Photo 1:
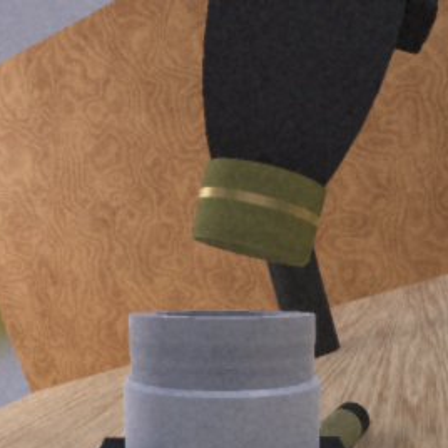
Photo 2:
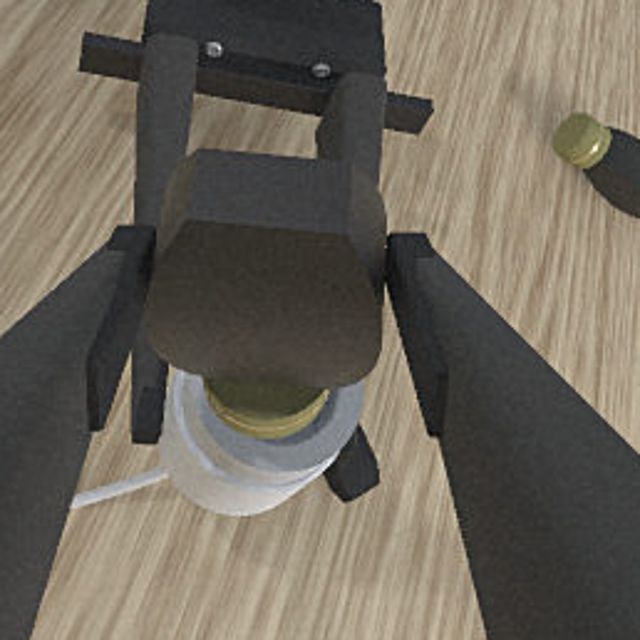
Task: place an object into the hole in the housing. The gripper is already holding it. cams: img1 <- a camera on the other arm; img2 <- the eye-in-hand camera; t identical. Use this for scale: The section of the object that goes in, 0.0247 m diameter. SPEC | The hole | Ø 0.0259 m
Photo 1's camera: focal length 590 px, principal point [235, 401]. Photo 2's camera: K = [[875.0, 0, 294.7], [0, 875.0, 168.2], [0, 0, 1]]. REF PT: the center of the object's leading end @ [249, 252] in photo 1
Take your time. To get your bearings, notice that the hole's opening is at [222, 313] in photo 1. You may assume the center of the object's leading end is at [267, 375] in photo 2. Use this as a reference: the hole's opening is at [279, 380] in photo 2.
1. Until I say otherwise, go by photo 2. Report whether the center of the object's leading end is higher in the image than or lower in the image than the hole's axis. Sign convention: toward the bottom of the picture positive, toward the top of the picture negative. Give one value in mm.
3.3

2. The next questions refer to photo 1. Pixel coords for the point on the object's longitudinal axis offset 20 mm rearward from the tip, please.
[272, 151]

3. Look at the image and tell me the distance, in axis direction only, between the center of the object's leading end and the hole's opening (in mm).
12.3 mm

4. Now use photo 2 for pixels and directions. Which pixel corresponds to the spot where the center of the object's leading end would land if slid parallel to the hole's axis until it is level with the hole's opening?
[252, 393]

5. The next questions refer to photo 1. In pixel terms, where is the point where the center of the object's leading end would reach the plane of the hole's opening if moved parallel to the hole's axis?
[248, 312]
